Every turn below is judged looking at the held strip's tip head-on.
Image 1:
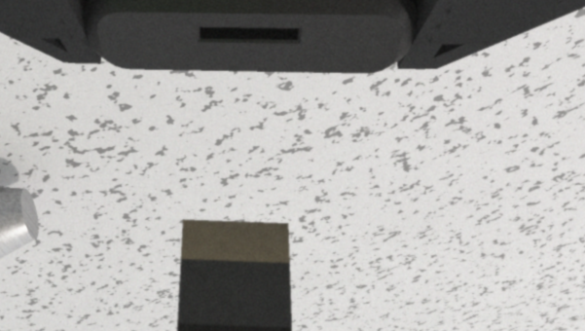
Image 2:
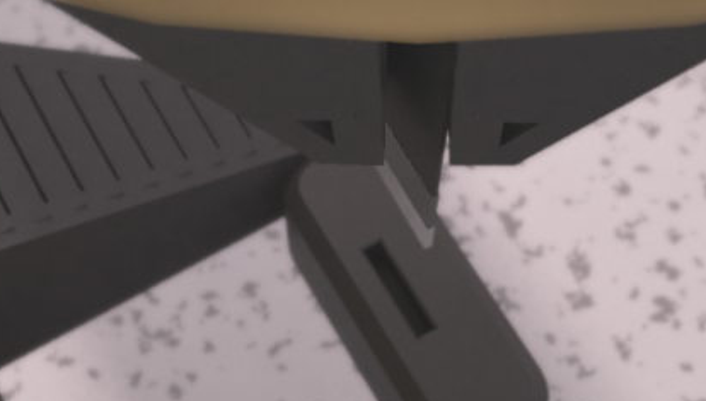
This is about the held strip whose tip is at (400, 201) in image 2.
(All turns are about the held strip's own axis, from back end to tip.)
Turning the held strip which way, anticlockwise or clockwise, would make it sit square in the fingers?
Anticlockwise
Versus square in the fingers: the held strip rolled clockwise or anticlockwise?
Clockwise
